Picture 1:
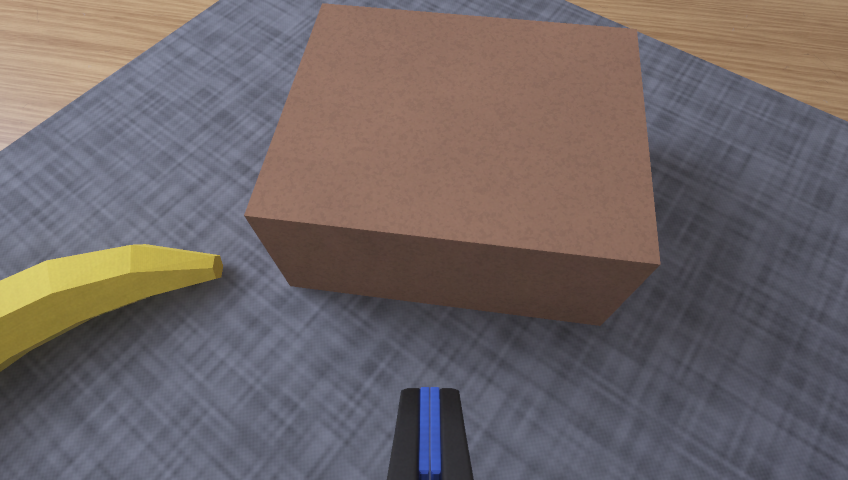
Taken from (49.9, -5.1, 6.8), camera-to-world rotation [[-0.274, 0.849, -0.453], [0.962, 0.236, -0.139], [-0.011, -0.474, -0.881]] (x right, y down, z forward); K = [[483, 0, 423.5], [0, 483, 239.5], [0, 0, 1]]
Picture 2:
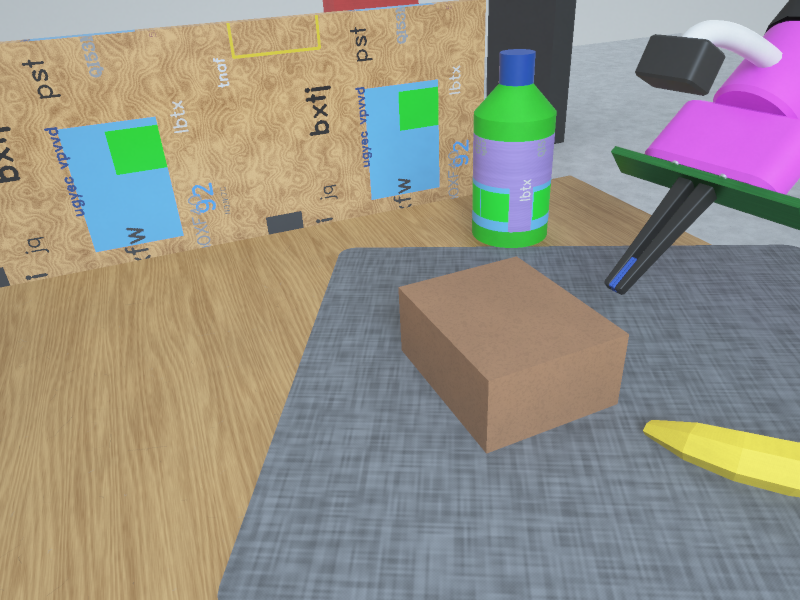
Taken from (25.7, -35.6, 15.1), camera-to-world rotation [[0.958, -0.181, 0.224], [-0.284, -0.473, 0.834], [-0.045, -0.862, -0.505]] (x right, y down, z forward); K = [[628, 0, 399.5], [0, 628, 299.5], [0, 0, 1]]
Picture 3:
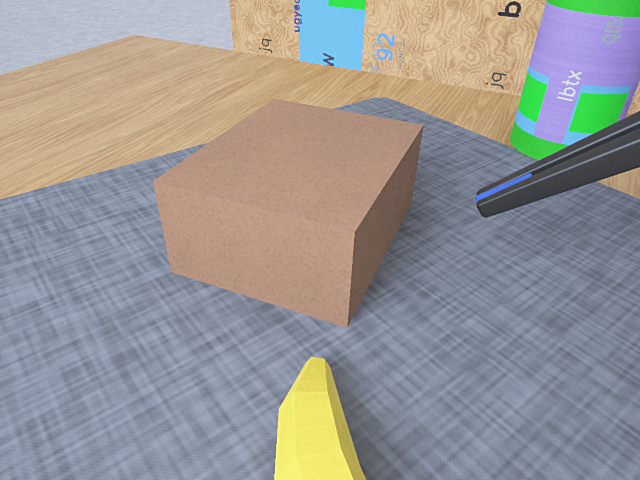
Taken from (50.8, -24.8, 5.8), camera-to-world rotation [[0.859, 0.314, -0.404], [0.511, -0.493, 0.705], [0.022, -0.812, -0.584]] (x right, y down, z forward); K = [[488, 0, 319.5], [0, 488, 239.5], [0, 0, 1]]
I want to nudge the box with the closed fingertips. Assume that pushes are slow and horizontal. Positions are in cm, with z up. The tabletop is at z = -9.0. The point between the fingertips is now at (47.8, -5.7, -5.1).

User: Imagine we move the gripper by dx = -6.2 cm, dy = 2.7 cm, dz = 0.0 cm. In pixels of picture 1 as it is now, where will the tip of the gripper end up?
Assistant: (575, 211)

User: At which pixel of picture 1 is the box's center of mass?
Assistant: (458, 161)

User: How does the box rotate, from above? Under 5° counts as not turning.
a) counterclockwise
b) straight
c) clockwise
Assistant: a
